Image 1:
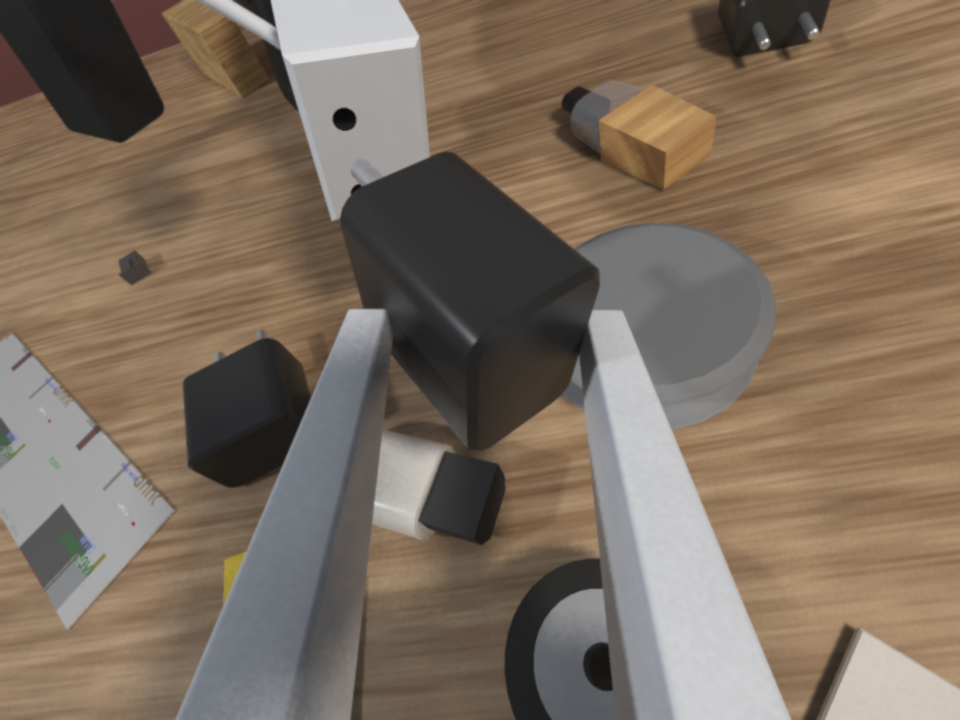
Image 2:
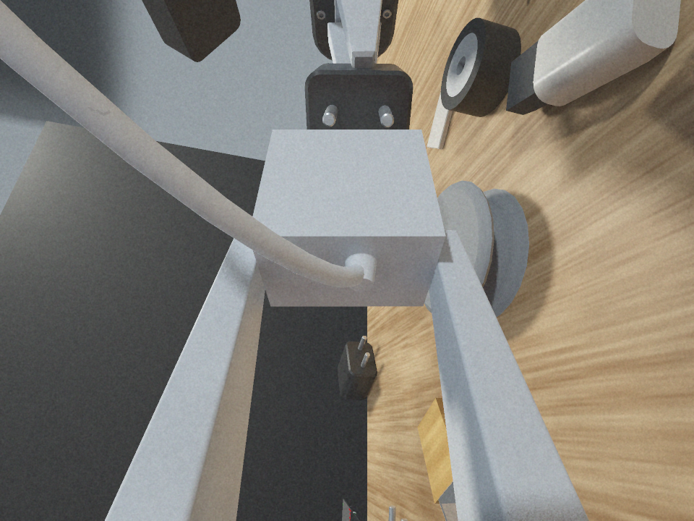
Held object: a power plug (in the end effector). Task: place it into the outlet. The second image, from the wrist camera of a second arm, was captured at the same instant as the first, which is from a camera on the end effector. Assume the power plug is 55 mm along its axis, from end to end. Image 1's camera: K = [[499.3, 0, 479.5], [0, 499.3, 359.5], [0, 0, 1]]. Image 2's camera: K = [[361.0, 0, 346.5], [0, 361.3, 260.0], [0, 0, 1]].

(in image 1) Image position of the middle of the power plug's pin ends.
(367,206)
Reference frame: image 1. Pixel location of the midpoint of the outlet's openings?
(353,158)
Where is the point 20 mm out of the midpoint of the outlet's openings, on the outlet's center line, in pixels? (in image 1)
(369,209)
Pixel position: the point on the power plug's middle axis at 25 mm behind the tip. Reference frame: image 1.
(432,272)
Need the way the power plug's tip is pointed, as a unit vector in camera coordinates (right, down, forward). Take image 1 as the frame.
[-0.61, -0.66, 0.44]
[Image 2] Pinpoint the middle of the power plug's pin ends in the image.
(358,120)
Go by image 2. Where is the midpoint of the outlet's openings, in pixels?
(357,154)
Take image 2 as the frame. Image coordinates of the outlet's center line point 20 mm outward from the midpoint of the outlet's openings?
(356,117)
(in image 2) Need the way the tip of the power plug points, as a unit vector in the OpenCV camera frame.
[-0.03, 0.53, -0.85]
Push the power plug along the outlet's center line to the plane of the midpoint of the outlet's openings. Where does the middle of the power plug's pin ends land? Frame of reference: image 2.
(359,154)
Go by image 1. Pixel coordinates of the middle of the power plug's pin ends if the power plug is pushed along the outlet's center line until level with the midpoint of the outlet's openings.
(353,160)
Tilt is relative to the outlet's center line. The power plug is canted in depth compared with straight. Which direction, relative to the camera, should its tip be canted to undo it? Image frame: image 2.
Away from the camera
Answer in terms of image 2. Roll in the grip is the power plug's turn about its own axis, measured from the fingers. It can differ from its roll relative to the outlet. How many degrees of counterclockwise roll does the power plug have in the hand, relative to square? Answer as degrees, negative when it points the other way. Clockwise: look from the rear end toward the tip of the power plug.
-1
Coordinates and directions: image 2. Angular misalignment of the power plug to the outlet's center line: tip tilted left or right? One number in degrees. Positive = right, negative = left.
-1
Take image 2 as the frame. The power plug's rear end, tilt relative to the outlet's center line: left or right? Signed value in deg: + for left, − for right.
-1
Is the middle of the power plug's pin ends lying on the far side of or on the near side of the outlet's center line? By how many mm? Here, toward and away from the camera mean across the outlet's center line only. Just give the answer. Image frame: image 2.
0.1 mm to the near side
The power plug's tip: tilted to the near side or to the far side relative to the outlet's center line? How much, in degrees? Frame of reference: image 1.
3° to the near side
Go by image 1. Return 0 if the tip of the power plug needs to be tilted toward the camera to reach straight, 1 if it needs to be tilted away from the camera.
1
